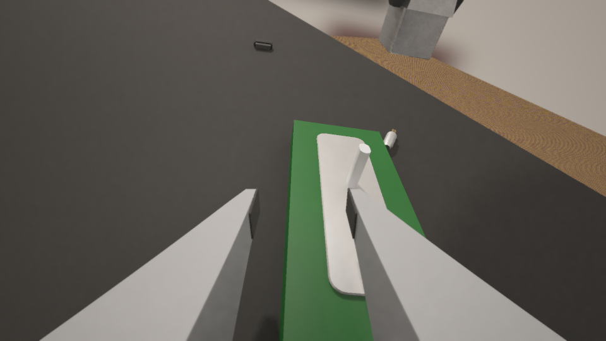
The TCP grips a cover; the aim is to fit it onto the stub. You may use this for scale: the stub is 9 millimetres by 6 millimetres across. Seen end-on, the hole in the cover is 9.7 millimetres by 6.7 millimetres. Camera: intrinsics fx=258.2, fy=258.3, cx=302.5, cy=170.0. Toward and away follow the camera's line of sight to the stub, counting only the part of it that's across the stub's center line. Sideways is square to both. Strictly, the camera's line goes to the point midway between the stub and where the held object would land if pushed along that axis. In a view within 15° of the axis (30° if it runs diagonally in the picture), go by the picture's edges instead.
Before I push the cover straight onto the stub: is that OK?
Yes. It's lined up and straight, so guide it straight on.

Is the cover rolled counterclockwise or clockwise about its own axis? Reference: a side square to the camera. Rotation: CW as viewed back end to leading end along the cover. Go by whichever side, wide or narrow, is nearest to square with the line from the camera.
counterclockwise

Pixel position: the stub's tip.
(364, 148)

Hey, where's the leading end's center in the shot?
(402, 49)

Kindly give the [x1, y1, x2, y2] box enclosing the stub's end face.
[359, 143, 370, 153]

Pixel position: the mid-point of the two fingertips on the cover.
(427, 2)

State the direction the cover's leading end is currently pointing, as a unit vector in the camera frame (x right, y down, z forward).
[-0.16, 0.76, 0.63]

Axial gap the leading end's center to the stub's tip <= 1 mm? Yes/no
no

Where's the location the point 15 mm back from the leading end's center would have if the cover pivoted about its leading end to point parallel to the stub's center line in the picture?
(417, 8)

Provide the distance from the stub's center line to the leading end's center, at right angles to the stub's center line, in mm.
0.0 mm
